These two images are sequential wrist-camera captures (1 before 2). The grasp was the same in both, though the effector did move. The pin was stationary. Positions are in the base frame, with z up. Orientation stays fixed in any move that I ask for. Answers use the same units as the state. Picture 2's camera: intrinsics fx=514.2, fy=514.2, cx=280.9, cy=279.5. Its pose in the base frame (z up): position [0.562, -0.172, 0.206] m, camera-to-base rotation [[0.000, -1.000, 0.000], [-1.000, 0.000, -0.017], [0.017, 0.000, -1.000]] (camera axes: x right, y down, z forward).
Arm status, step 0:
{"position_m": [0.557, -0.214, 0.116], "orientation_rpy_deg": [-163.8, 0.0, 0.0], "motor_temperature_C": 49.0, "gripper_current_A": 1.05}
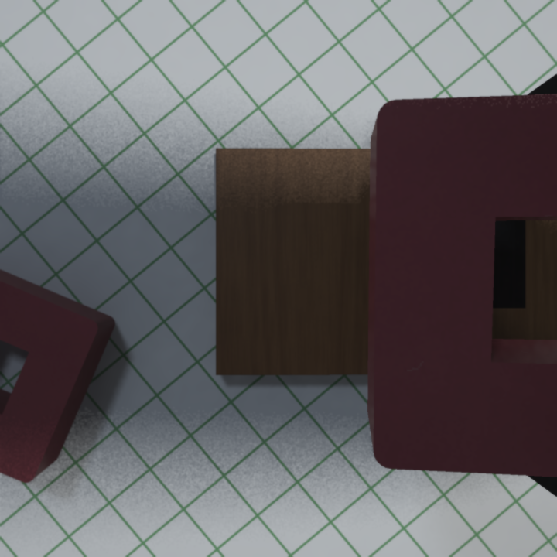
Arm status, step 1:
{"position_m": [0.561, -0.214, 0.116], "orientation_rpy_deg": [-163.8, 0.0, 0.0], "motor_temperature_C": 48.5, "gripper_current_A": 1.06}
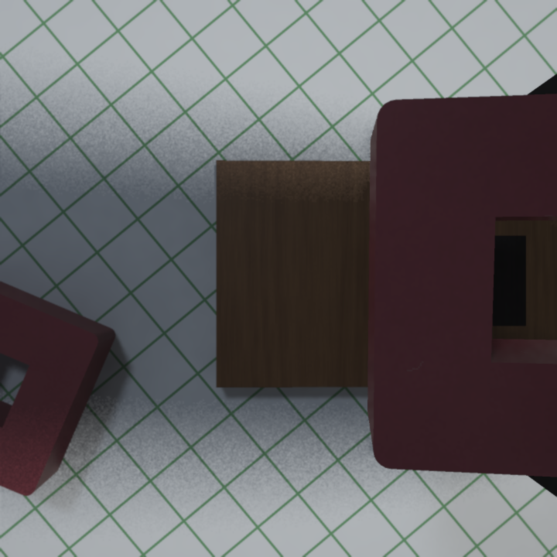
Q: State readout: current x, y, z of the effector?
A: [0.561, -0.214, 0.116]
